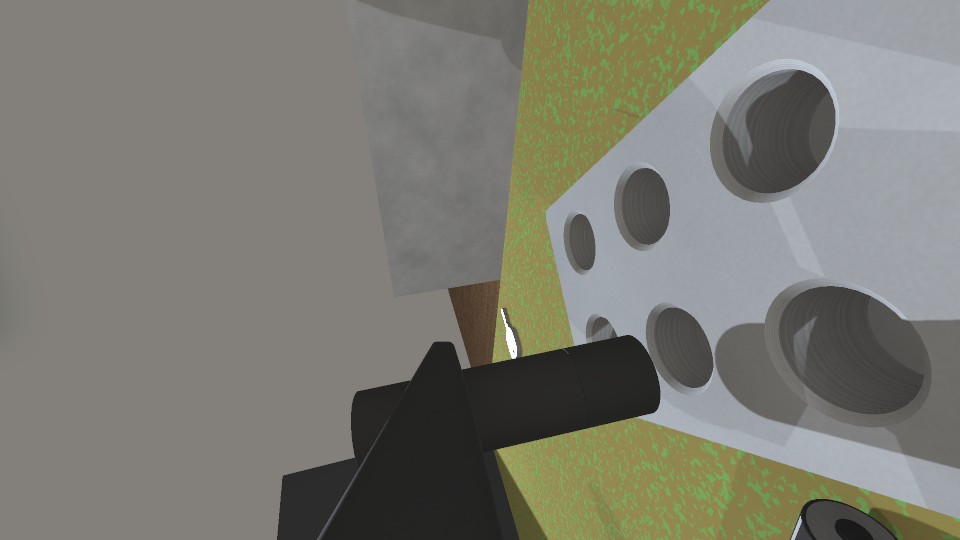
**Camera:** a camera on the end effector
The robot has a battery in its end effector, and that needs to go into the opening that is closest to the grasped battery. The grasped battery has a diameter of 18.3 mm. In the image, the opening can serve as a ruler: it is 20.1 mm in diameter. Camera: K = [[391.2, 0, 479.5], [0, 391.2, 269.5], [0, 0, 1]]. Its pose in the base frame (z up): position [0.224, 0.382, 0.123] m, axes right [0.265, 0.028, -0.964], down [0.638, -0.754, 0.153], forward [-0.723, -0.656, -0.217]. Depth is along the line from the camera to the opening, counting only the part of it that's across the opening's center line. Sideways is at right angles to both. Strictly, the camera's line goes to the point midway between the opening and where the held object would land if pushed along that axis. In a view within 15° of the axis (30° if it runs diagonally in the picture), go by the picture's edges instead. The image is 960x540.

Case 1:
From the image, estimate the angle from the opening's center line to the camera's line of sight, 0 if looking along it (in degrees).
53.9
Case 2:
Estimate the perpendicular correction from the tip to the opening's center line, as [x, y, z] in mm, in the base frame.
[-3.6, 0.9, 0.0]
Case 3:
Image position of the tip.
(639, 372)
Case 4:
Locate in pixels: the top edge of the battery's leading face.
(626, 335)
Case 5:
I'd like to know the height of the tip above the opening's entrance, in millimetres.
12.4
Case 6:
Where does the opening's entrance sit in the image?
(675, 348)
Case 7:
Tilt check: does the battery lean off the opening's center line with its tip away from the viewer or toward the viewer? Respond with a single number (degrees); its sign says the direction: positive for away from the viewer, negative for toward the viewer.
-6.8
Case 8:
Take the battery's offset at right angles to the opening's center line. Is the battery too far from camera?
No
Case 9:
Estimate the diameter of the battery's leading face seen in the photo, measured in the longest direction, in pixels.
82
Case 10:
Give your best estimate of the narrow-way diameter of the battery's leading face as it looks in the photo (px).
33
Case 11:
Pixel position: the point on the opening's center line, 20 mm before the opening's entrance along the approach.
(603, 364)
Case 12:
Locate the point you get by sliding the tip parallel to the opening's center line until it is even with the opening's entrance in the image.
(683, 362)
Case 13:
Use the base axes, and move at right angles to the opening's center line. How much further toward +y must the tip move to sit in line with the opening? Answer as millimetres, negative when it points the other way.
0.9
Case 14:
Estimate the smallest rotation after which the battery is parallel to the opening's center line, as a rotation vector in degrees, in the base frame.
[-6, 4, 0]
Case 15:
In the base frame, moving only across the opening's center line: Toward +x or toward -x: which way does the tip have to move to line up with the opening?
-x
